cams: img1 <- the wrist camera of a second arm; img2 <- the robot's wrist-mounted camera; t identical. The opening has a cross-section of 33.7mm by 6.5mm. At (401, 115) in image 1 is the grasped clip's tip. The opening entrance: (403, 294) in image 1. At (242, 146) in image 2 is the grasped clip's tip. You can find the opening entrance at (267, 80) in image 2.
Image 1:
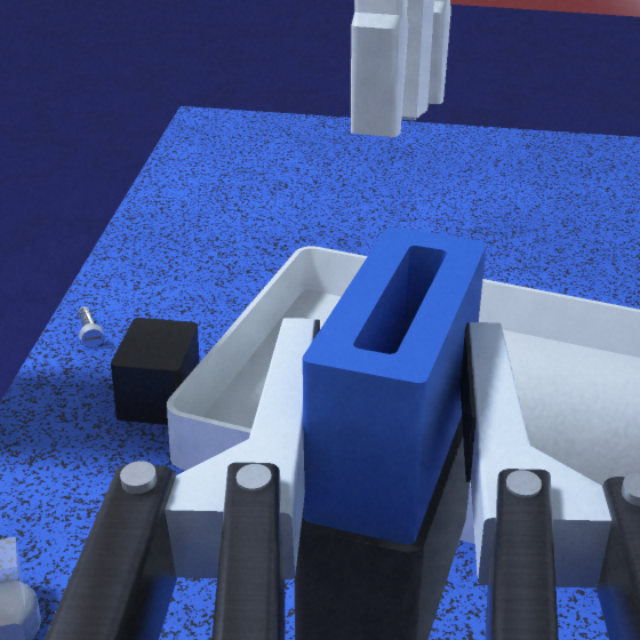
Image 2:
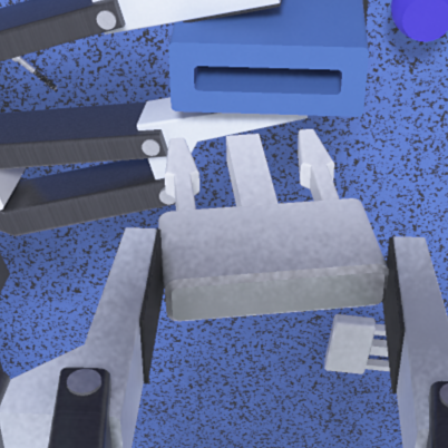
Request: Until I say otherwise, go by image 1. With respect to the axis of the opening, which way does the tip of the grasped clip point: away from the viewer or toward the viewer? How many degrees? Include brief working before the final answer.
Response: Tip at (401, 115)
10 mm back along its center line: (405, 38)
If it were straight, that would be at (404, 40)
The difference has a component of 3.7 px away from the viewer
At about 2.17 px/mm, that's 3.7 / 2.17 = 1.7 mm
Its back end leans asin(1.7 / 10) = 10° that way, so its tip points toward the viewer
Answer: 10 degrees toward
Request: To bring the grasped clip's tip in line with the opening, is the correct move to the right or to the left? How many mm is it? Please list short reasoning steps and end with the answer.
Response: Tip at (401, 115), opening at (403, 294)
Gap along the axis ≈ 29.8 mm
Pushed straight in, it lands at (391, 307)
Its miss has a component of 11.3 px to the left
Scale that way ≈ 6.62 px/mm
Offset = 11.3 / 6.62 = 1.7 mm
Answer: 1.7 mm right
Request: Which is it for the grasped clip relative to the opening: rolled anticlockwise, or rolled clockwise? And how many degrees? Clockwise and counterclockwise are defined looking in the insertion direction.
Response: 1 degree anticlockwise
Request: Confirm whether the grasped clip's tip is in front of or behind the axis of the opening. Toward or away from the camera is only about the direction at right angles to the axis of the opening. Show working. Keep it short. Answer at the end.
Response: Image 1: tip at (401, 115), opening at (403, 294)
Image 2: tip at (242, 146), opening at (267, 80)
Let g be the gap along the axis, d the offset away from image 1's camera, and s the offset to the right in image 1
s ≈ -1.7 mm
In image 1 it looks 23.9 mm out along the axis: 0.87 g + 0.49 d = 23.9
In image 2 it looks -4.4 mm across the axis (right is positive): 0.97 d + 0.26 s = -4.4
Solving: g = 29.8 mm, d = -4.1 mm
Answer: in front
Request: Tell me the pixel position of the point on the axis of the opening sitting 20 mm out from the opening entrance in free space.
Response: (410, 172)
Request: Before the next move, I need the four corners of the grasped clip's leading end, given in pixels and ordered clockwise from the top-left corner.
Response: (349, 133), (405, 97), (444, 101), (395, 137)
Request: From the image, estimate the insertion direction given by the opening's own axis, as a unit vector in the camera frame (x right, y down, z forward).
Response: [-0.03, 0.85, 0.53]
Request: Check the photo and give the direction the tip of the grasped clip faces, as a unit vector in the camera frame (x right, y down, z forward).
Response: [-0.04, 0.92, 0.38]
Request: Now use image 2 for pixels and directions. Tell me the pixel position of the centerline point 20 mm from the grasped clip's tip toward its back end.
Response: (255, 198)
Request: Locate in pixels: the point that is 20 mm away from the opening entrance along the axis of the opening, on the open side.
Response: (265, 125)
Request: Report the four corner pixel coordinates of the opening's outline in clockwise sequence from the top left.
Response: (193, 65), (342, 69), (340, 95), (194, 90)
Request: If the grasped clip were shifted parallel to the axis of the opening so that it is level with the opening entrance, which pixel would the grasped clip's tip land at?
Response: (248, 77)
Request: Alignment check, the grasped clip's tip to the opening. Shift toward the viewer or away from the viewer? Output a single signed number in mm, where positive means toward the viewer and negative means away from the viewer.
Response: -0.5
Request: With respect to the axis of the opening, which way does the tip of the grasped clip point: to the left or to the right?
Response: left
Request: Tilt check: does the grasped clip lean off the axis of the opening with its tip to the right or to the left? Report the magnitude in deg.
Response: 9 degrees left
